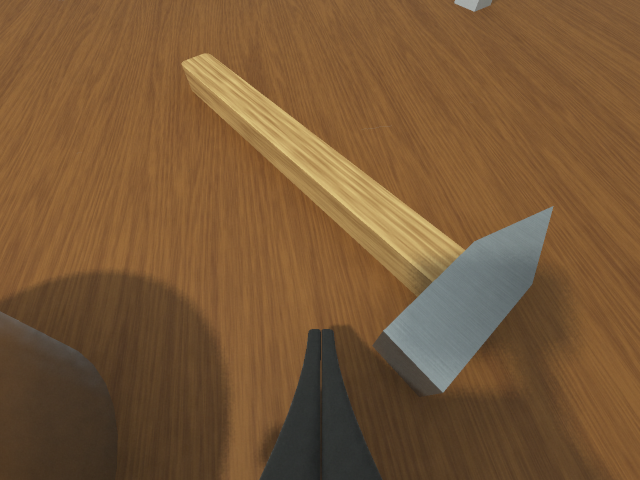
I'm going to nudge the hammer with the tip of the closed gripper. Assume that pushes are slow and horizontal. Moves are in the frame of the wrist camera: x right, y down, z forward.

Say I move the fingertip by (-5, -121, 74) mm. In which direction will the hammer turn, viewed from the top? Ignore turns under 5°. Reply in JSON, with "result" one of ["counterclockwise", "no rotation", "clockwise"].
{"result": "clockwise"}
